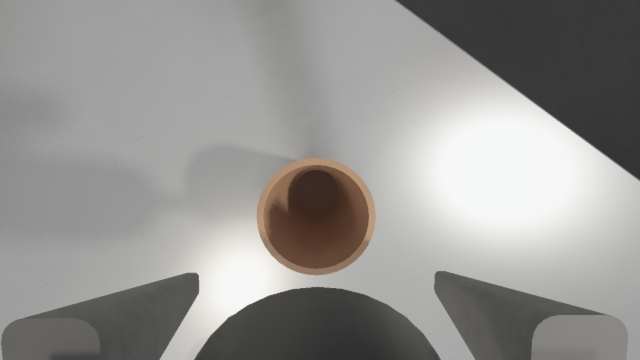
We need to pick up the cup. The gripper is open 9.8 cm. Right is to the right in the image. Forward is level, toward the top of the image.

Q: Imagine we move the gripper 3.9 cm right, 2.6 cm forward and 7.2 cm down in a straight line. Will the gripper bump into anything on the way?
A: Yes.
